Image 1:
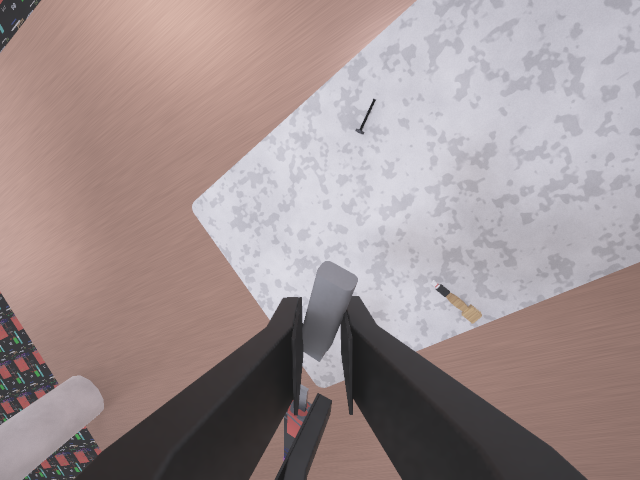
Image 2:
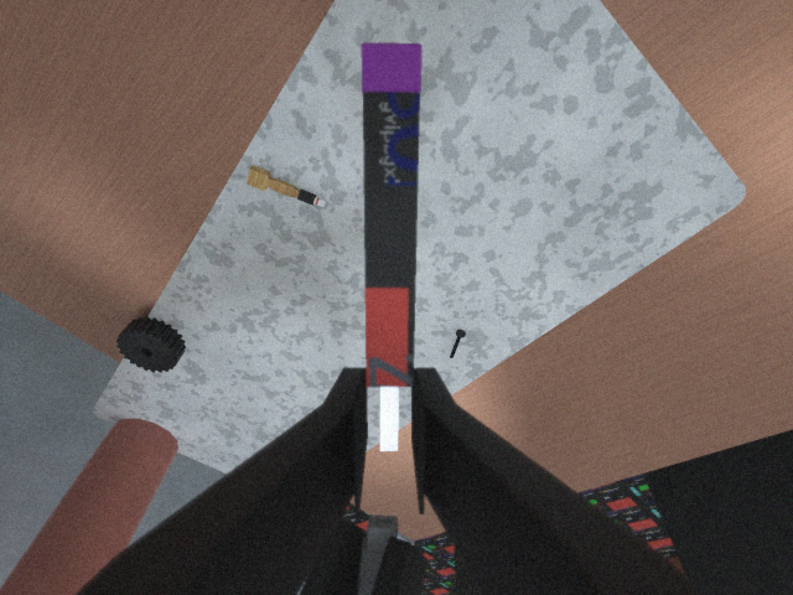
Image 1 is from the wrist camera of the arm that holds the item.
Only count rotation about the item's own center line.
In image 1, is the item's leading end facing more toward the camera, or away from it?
Away

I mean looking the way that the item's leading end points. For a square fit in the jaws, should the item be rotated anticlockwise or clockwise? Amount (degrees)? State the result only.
31 degrees anticlockwise

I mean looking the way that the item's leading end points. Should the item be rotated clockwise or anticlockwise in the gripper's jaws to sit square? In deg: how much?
31 degrees anticlockwise
